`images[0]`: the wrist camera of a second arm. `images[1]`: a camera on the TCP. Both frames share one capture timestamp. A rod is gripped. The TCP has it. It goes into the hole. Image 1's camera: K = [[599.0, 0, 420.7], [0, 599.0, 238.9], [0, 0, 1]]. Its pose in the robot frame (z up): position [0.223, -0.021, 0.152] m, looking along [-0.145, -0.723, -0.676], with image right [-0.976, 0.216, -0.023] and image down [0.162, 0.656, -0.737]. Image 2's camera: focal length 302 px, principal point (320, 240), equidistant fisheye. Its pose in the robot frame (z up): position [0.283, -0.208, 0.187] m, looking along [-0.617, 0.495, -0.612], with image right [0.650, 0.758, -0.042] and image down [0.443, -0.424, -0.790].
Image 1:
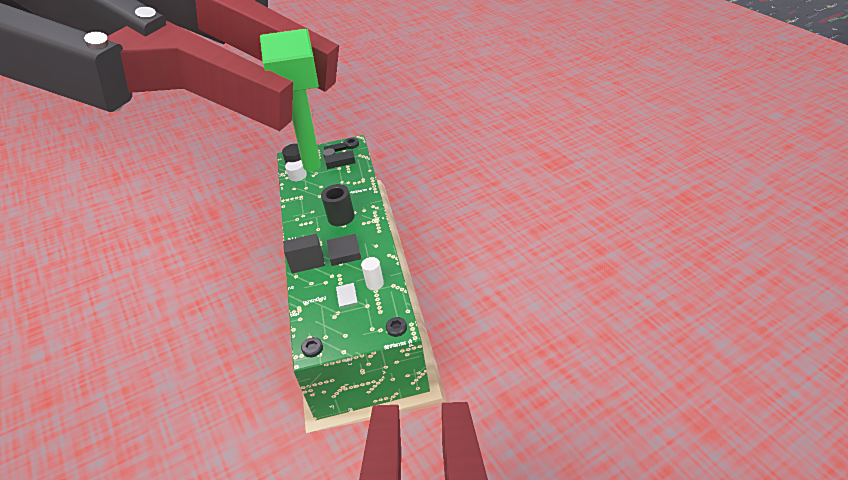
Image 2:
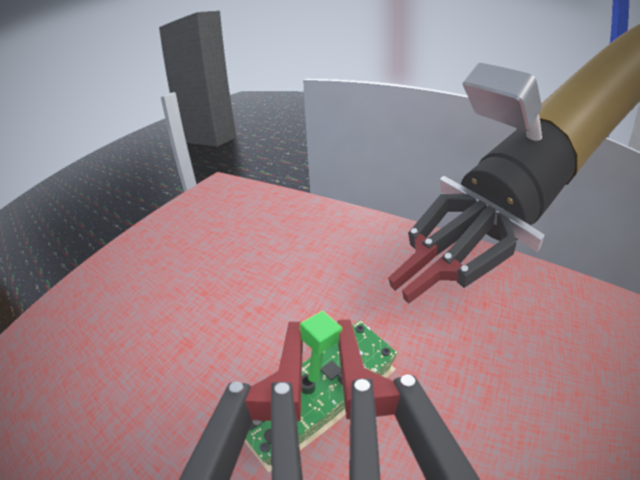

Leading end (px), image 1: (311, 165)
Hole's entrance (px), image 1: (334, 192)
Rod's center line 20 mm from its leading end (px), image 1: (300, 112)
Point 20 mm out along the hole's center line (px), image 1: (320, 139)
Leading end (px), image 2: (313, 377)
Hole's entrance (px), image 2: (307, 381)
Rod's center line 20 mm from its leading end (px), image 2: (316, 355)
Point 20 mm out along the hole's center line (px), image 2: (306, 365)
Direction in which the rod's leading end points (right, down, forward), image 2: [-0.09, 0.83, 0.54]
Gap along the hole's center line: 12.4 mm
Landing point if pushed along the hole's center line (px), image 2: (313, 386)
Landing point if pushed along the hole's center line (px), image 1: (320, 197)
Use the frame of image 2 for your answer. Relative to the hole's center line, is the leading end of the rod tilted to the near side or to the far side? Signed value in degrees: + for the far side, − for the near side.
-8
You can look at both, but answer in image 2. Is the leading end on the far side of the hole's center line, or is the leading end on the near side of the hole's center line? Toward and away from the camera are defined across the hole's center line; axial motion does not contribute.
Near side
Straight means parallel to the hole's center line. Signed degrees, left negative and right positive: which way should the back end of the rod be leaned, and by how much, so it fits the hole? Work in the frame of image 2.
-5°
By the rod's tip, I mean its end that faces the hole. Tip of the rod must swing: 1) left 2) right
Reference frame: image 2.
2
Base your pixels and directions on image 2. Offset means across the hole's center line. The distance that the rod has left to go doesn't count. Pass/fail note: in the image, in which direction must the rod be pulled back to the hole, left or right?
Left
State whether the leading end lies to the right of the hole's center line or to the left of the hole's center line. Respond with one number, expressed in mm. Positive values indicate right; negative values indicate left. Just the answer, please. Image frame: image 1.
-4.5
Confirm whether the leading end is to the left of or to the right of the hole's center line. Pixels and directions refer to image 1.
Left
